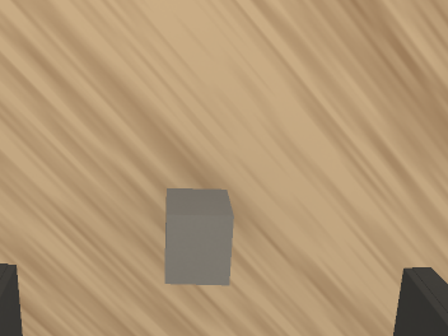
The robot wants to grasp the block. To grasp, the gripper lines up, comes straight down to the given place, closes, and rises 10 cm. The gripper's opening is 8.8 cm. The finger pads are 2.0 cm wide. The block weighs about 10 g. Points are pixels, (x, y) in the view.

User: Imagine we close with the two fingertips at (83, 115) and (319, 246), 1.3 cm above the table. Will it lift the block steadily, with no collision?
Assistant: No
